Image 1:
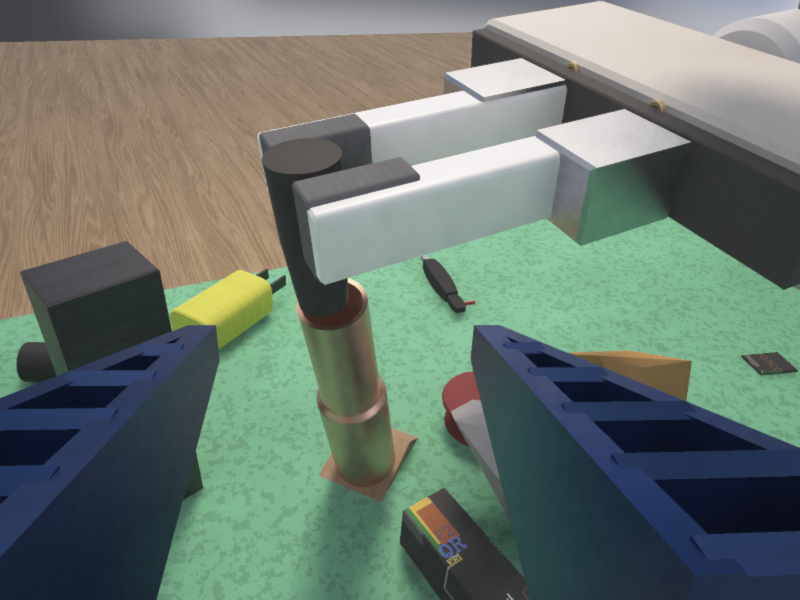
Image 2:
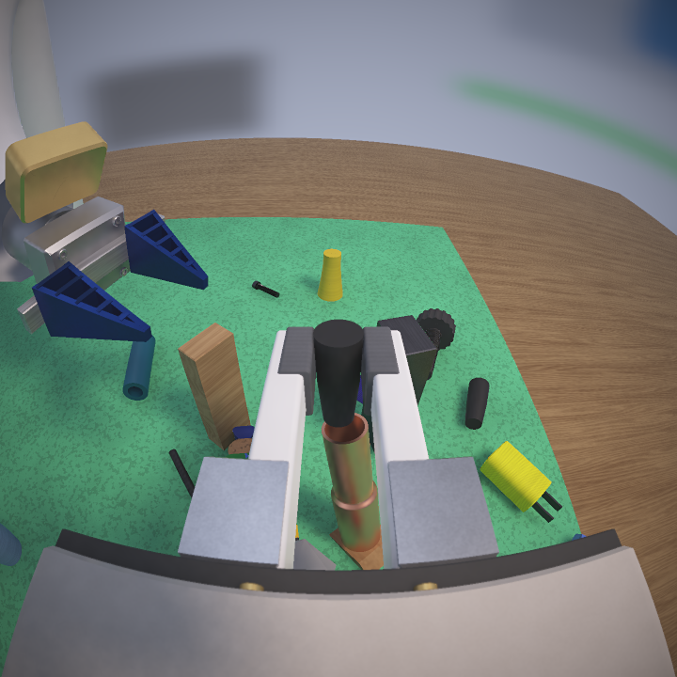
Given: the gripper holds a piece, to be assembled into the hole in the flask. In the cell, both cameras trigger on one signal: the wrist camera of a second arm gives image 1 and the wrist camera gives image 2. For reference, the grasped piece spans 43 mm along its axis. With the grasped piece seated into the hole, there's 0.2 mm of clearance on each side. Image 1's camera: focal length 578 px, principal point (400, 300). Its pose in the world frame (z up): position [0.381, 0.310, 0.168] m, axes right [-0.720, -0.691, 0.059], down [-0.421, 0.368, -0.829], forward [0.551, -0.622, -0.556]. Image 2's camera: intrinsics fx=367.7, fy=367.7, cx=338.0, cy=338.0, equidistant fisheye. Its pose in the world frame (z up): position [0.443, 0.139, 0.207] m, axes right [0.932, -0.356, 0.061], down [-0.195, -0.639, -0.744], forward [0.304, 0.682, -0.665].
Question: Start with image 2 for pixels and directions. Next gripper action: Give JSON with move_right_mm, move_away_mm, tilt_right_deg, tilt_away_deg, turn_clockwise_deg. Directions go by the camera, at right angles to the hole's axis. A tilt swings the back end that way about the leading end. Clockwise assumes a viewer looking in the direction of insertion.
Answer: {"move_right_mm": 1.9, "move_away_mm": -3.0, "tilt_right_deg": -6, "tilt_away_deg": 5, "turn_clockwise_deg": 0}
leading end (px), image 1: (323, 300)
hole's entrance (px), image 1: (332, 302)
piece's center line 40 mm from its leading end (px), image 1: (304, 168)
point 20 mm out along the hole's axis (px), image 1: (321, 251)
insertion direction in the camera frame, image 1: [0.05, 0.67, 0.74]
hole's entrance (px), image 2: (344, 427)
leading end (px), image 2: (338, 415)
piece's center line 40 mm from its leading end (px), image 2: (338, 340)
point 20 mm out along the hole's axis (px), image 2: (339, 391)
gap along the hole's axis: 4.6 mm
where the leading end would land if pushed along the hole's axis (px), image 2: (339, 423)
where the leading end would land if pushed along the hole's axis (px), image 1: (325, 311)
